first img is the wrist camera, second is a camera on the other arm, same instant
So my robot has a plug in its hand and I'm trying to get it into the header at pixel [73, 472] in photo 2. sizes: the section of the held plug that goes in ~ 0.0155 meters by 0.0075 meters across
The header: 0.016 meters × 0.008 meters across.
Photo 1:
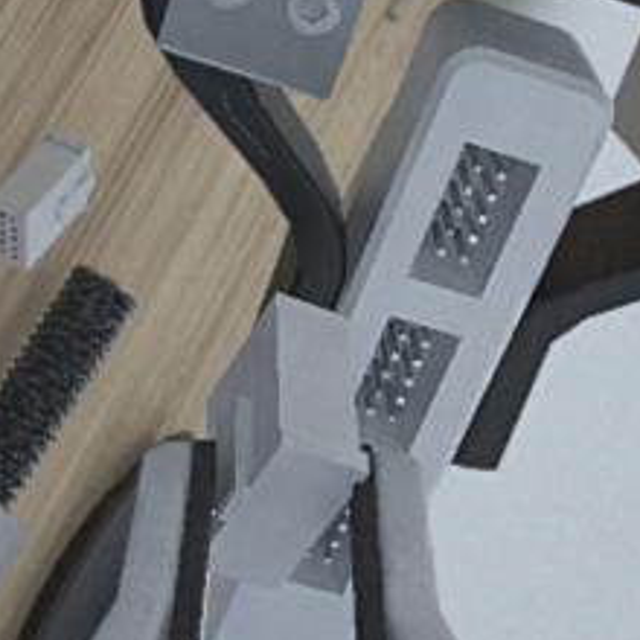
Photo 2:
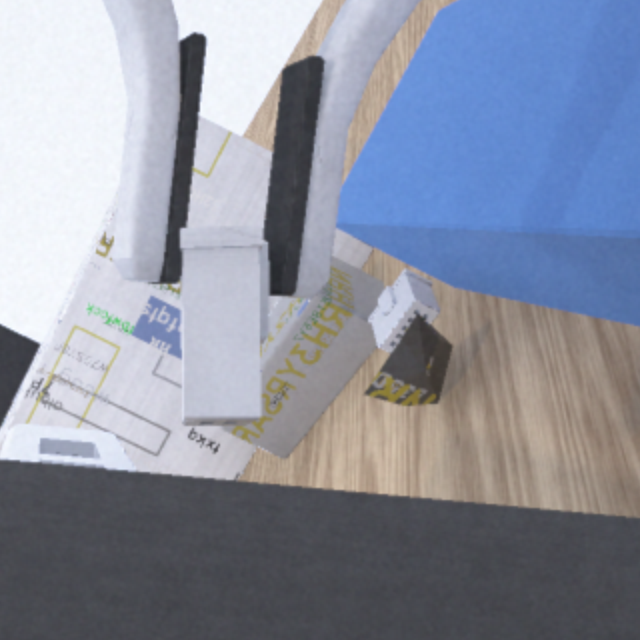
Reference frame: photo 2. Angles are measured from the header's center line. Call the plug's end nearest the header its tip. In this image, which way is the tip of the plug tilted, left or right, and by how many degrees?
Right, 6 degrees

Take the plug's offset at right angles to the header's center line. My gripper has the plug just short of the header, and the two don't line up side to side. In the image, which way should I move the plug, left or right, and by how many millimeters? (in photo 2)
Left, 15 mm

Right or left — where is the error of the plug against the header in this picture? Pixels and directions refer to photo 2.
Right

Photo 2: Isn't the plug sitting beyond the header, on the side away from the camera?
No

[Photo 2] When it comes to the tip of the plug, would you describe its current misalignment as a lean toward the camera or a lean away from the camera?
Toward

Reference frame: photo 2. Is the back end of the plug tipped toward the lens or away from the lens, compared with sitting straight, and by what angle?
Away from the lens, 8°

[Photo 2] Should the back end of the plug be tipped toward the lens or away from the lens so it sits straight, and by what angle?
Toward the lens, 8°
